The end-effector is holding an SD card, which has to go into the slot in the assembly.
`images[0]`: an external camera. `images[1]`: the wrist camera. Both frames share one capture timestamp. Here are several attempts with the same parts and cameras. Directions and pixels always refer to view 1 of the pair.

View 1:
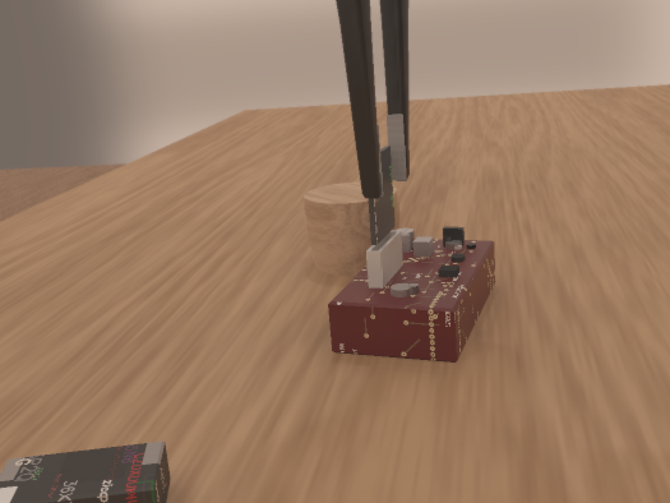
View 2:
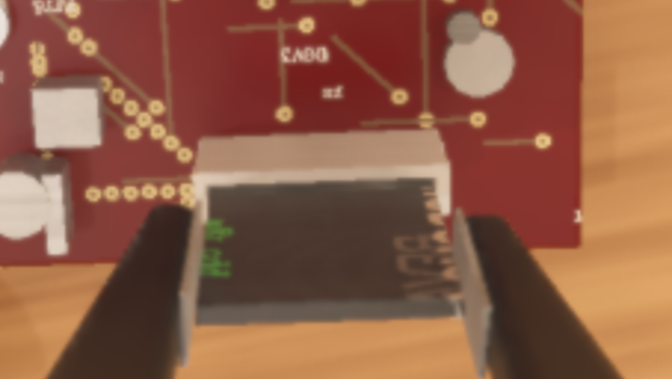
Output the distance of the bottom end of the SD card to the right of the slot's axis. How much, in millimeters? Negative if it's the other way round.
-0.1

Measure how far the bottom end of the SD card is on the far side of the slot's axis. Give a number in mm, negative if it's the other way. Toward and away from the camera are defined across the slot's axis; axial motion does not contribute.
0.0

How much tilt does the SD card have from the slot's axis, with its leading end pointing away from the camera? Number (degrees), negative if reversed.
0

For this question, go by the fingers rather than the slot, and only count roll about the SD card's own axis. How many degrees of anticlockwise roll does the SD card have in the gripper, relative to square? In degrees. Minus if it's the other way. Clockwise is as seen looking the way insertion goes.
4

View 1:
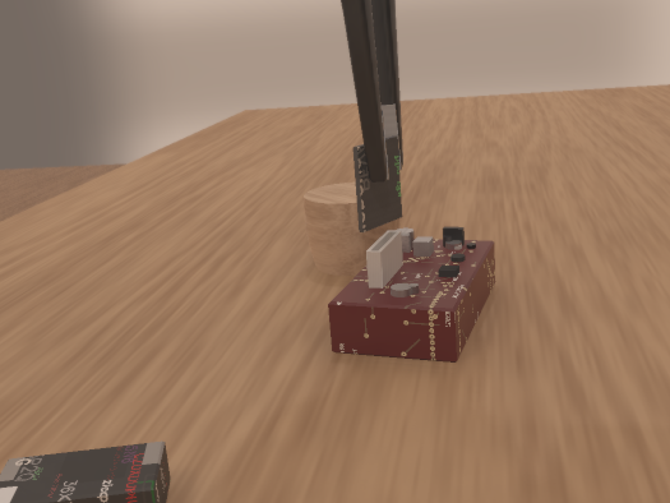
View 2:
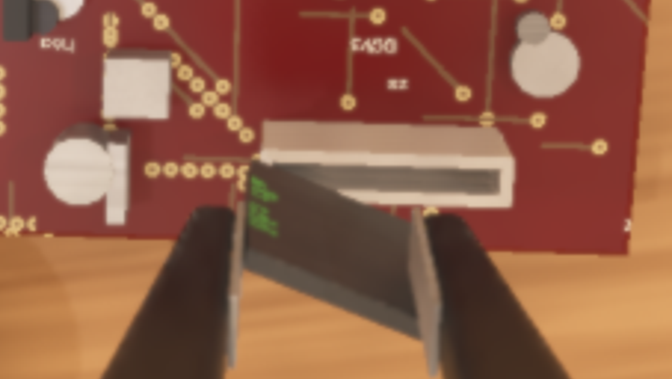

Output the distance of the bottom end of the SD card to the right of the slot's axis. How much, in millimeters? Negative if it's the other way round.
-0.7

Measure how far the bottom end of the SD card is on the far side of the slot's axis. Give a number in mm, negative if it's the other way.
4.2

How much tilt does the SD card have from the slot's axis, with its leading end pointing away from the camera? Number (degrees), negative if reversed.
0

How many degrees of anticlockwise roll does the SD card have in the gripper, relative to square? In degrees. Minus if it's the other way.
-21

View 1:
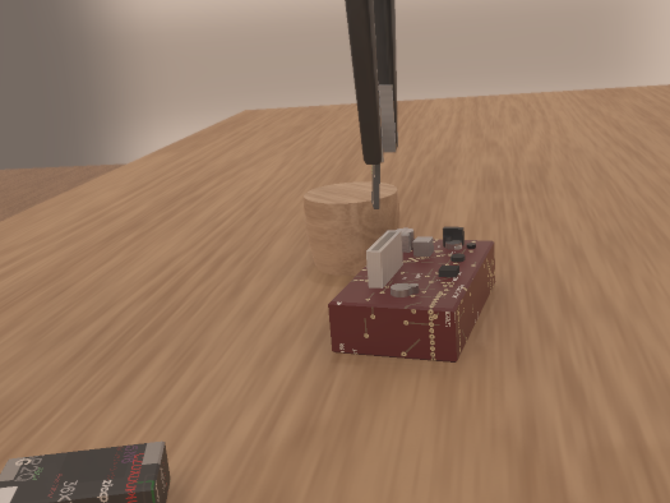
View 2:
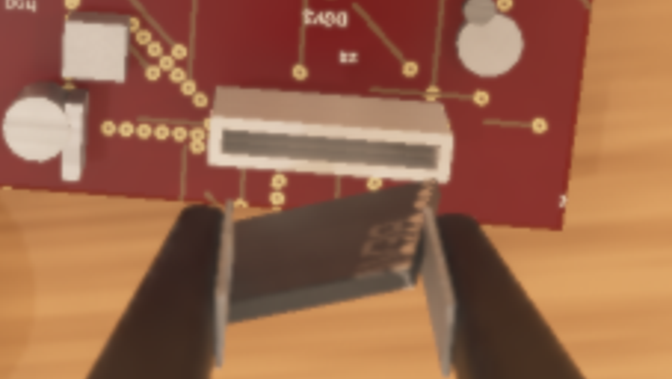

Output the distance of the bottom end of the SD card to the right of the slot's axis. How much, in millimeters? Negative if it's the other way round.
-2.5

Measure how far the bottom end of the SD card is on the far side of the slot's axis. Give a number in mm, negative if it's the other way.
1.0

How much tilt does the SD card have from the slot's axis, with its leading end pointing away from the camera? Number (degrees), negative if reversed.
-8

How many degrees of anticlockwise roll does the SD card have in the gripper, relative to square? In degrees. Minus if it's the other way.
17

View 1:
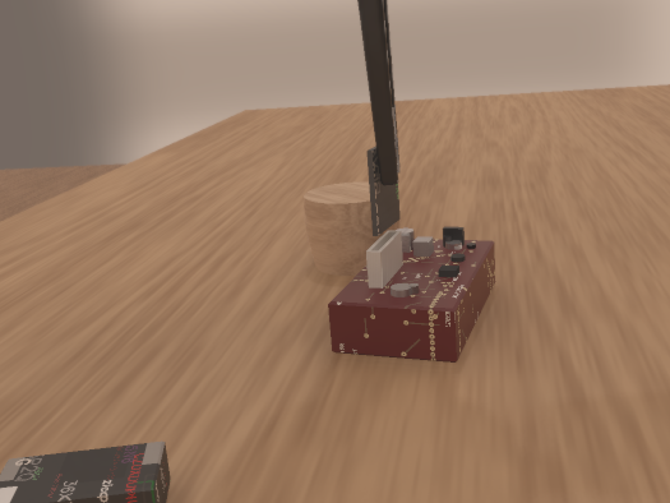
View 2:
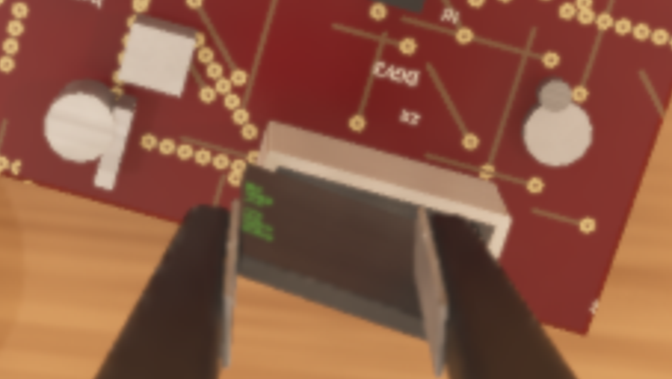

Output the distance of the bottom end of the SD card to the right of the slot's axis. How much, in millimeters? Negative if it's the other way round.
1.4

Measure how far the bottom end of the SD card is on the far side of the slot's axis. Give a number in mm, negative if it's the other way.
3.8

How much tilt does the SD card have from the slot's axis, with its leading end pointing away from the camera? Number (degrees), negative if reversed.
0

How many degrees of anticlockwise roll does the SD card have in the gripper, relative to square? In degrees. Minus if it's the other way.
-18

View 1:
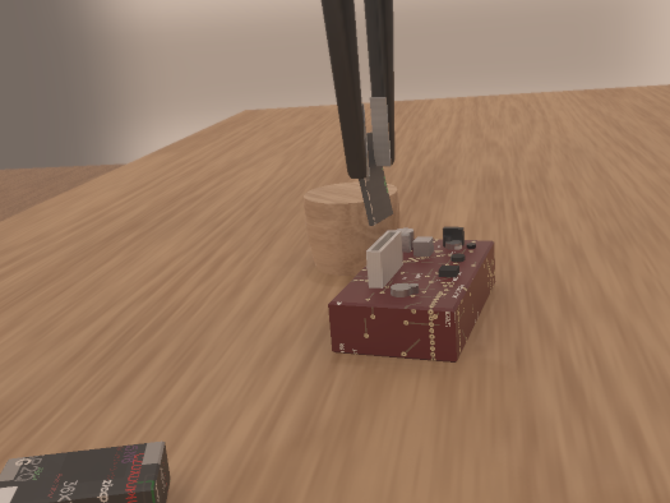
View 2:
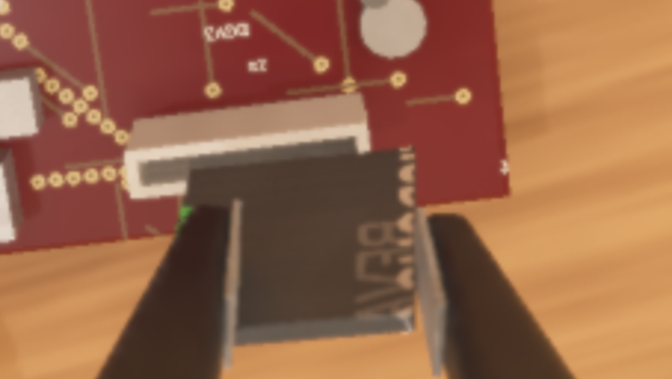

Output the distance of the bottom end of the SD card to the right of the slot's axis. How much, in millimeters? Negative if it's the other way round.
-0.3

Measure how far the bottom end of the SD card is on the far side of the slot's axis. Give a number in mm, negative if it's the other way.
-6.6

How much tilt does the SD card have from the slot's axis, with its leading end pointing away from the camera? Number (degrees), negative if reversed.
-9

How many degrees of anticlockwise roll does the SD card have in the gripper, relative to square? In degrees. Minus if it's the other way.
11

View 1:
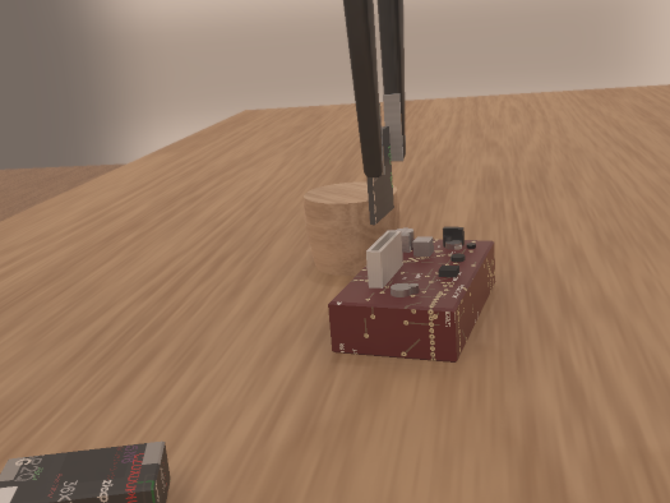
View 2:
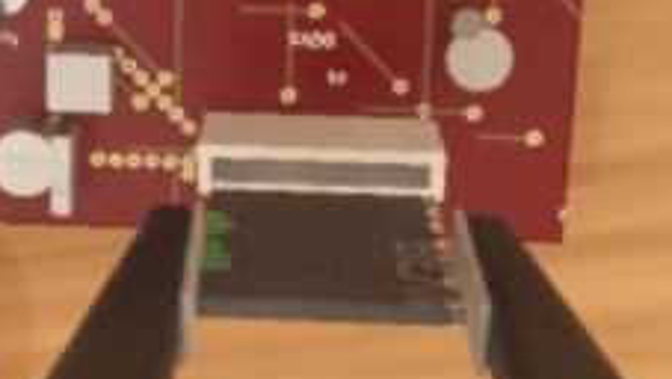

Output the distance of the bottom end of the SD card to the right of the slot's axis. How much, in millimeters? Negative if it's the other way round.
0.0

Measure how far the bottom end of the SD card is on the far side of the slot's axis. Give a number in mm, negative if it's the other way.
0.0

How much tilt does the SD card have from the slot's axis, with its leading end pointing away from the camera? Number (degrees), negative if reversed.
0

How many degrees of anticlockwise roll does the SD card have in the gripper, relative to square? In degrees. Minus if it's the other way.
0
